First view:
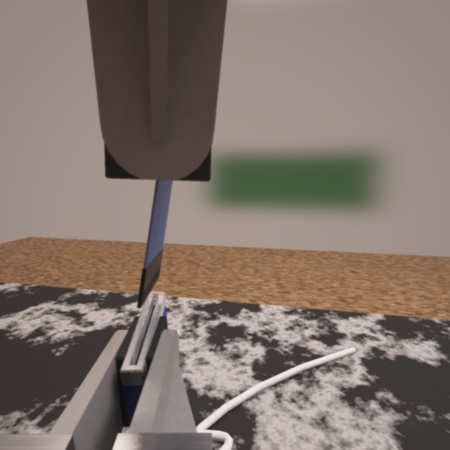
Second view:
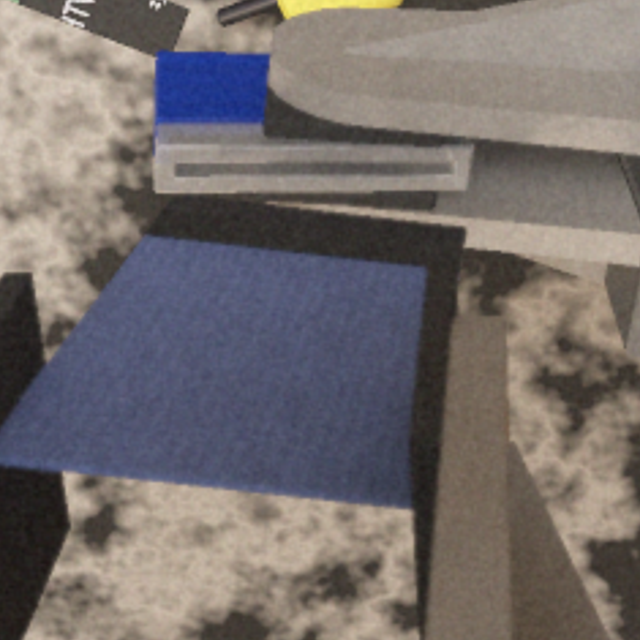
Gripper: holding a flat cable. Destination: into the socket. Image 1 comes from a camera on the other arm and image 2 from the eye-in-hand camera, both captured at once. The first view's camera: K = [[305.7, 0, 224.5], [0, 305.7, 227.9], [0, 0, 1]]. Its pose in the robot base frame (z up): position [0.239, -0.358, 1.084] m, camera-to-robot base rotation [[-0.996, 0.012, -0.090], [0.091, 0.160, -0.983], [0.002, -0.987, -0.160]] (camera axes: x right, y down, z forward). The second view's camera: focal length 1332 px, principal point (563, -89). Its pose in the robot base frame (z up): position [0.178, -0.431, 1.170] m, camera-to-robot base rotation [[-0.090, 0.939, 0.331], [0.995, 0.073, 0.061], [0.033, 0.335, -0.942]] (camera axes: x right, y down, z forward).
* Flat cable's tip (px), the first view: (149, 289)
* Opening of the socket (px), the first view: (146, 324)
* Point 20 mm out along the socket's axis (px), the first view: (139, 267)
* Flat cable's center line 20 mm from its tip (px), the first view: (159, 222)
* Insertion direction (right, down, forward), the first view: [-0.01, 0.92, 0.40]
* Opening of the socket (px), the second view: (319, 170)
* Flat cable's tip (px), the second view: (321, 214)
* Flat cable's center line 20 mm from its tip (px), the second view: (279, 305)
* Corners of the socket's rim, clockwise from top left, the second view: (176, 164), (455, 163), (453, 176), (175, 178)
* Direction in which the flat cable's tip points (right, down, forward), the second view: [0.00, -0.17, 0.99]
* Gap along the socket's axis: 11.6 mm
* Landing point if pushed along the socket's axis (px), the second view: (309, 155)
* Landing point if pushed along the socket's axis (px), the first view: (153, 321)
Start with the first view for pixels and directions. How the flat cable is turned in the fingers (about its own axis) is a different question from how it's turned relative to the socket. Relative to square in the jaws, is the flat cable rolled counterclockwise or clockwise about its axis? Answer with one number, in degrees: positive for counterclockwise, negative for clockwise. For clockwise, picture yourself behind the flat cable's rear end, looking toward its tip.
-8
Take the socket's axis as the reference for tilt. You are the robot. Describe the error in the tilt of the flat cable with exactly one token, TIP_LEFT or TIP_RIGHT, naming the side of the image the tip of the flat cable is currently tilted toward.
TIP_LEFT
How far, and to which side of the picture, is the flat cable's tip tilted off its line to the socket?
14° to the left
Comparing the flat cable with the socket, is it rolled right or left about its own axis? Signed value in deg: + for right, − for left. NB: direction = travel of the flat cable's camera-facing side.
1
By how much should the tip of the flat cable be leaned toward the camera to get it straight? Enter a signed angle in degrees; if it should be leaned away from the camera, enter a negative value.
-15°
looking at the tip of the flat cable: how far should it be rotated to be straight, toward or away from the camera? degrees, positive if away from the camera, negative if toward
+15°
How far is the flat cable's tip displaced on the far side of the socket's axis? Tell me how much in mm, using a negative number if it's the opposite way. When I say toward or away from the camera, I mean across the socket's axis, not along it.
0.7
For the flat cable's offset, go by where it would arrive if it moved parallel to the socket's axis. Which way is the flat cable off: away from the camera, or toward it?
away
